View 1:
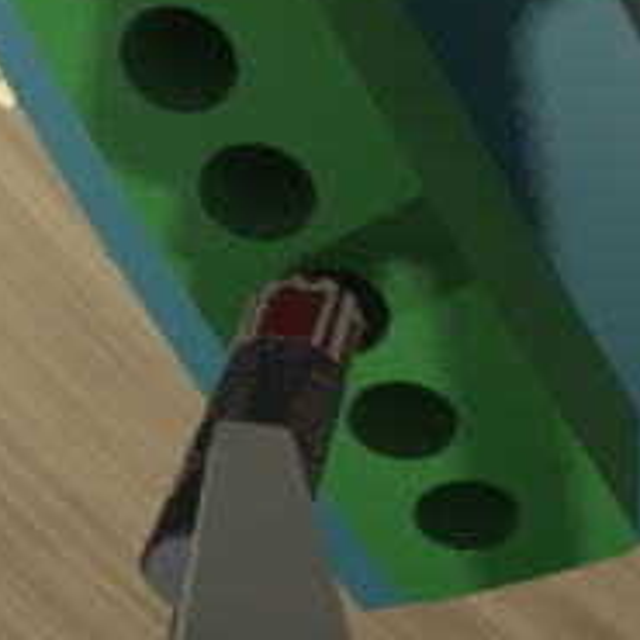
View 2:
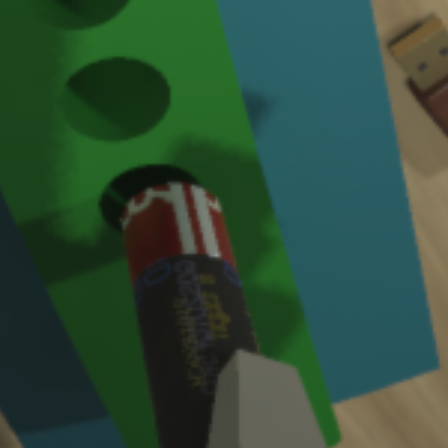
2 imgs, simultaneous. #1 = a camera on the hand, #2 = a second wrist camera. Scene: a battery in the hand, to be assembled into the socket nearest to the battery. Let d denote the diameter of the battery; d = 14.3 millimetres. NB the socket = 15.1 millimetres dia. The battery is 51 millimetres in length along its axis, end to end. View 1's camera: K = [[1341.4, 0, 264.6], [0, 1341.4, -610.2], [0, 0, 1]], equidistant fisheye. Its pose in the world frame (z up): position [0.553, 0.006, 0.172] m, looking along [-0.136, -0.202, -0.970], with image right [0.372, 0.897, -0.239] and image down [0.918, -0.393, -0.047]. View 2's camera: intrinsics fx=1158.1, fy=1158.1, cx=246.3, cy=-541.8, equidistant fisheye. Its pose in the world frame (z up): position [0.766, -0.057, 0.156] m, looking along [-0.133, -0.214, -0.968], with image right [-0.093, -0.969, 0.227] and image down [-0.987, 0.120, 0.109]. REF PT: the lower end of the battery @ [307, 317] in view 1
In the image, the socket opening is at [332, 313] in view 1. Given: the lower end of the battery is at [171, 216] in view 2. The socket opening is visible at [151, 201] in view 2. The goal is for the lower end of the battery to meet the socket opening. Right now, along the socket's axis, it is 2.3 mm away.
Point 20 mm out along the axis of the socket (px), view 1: [297, 407]
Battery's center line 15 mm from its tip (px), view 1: [283, 384]
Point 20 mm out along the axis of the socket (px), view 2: [176, 296]
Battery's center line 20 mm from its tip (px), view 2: [192, 315]
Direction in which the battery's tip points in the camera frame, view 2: [-0.19, -0.13, 0.97]
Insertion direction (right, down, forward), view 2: [-0.23, -0.11, 0.97]
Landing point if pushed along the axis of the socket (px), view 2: [168, 206]
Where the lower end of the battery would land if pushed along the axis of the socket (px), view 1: [310, 307]
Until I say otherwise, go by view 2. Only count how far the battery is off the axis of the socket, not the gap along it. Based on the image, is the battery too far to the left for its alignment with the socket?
No
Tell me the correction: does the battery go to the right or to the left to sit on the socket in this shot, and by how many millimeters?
To the left, 2 millimeters
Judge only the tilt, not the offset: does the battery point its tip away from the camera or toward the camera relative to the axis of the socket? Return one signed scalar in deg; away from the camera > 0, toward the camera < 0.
-1
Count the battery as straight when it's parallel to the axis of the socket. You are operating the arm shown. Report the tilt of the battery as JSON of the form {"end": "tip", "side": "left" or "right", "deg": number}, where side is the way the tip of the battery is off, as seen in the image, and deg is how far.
{"end": "tip", "side": "right", "deg": 2}
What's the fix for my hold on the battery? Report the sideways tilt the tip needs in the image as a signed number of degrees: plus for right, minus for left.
-2°
